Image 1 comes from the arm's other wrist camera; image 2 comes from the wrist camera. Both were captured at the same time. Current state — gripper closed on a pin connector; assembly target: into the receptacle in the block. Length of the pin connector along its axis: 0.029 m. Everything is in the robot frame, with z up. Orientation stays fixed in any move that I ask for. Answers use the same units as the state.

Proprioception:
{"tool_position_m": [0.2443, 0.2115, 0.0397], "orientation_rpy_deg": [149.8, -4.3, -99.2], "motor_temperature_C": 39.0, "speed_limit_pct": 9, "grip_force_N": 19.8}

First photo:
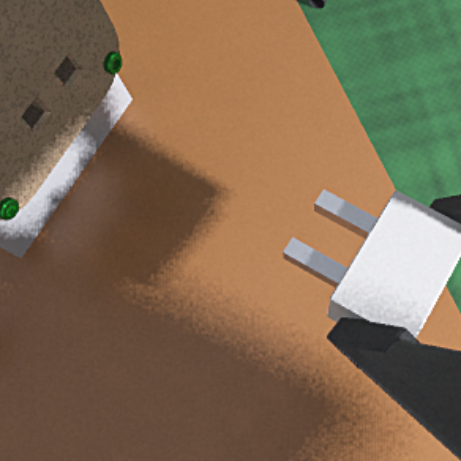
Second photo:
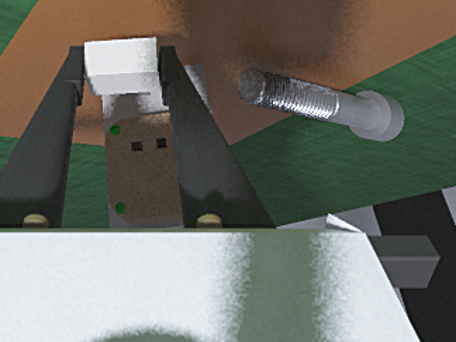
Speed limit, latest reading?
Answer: 9%
